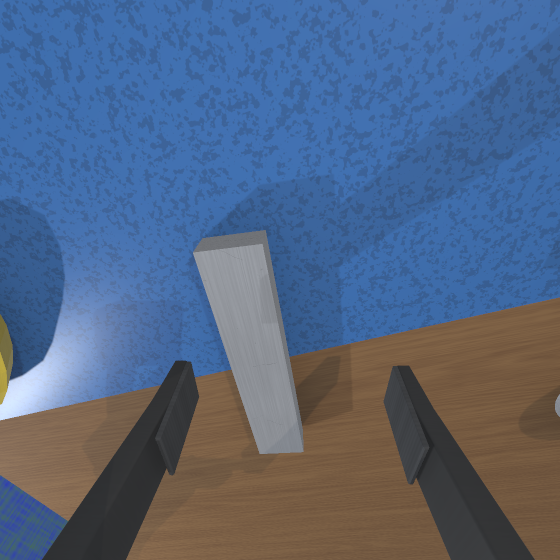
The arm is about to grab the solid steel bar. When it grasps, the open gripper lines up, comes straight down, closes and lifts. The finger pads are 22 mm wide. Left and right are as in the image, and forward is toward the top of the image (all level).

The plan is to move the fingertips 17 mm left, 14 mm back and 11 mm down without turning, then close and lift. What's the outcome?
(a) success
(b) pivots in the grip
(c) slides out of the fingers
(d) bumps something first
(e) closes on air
e

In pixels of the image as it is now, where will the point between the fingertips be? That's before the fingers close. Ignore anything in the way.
(253, 382)
